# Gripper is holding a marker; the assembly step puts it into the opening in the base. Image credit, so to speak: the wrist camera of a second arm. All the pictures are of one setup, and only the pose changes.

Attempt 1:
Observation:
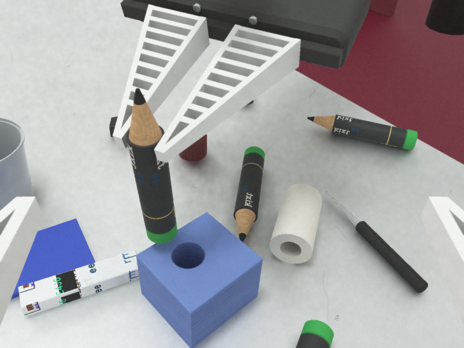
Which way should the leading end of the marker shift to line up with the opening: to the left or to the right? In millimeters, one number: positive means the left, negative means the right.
-14
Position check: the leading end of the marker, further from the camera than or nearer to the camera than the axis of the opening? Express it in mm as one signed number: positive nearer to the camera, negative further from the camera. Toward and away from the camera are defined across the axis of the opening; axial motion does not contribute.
-11
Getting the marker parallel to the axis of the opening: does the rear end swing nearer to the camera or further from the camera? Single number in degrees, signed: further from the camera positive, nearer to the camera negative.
5
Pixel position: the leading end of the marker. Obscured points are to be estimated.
x=162, y=232
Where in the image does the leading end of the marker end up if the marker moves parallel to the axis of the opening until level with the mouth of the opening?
x=163, y=242
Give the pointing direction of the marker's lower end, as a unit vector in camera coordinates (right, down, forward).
[-0.01, 0.70, 0.72]

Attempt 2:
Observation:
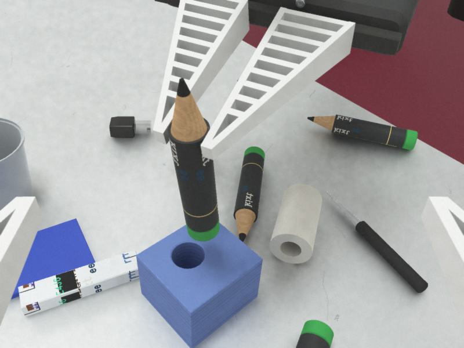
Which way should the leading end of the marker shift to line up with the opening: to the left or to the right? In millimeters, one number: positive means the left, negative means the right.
9
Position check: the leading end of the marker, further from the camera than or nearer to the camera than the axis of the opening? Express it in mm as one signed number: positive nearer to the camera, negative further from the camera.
3
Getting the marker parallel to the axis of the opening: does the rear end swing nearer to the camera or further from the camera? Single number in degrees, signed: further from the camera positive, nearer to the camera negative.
8
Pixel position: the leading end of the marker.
x=203, y=228
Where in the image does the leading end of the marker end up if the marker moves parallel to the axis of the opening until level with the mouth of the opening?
x=203, y=257
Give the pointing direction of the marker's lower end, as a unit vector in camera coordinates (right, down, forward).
[0.03, 0.65, 0.76]

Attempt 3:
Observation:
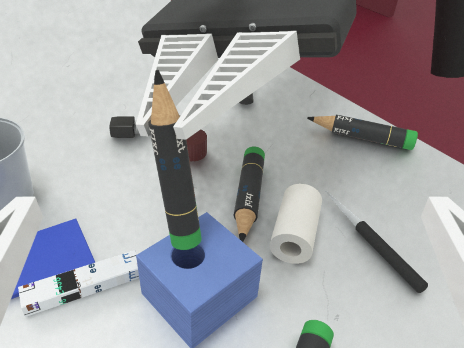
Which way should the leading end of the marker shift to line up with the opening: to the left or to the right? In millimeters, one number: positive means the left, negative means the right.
-1
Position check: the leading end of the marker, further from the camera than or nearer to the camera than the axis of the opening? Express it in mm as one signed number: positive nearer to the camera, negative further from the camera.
-4
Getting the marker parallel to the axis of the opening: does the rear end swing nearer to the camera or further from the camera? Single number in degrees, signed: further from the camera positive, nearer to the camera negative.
-16
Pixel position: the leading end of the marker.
x=186, y=242
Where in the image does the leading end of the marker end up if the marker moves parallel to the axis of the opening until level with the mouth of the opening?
x=186, y=249
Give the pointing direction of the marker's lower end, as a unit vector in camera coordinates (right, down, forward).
[0.10, 0.89, 0.44]
